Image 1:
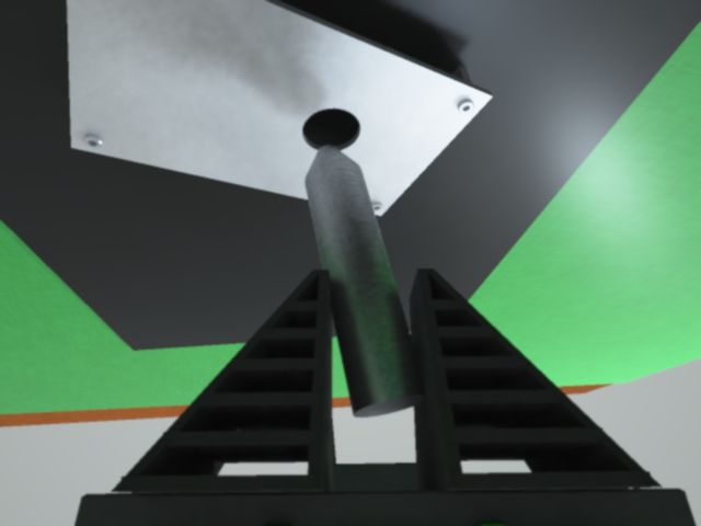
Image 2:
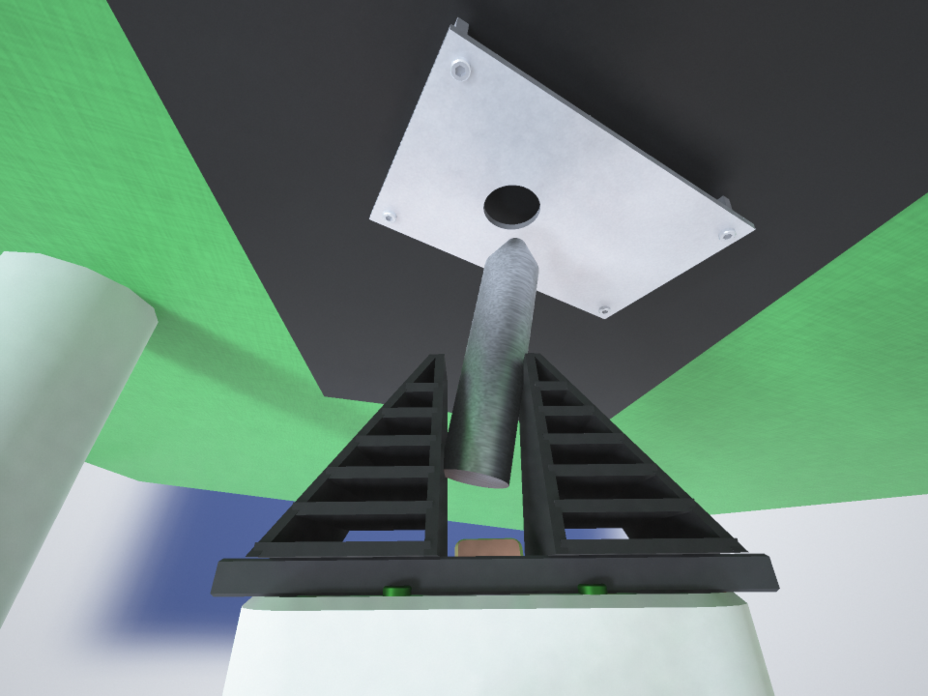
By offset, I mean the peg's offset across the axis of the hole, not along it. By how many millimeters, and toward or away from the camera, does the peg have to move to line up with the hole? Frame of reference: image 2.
3.6 mm toward the camera.
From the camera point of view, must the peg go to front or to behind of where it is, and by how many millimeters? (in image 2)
To front, 3.6 mm
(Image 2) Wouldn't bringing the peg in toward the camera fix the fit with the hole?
Yes
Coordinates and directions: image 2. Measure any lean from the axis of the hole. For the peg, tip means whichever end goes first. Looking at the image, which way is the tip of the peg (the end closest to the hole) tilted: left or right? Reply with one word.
right
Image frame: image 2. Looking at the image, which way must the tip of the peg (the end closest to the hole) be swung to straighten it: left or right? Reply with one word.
left
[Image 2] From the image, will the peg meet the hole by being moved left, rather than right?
Yes
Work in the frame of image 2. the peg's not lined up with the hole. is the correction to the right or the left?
to the left
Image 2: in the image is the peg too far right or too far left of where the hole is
too far right
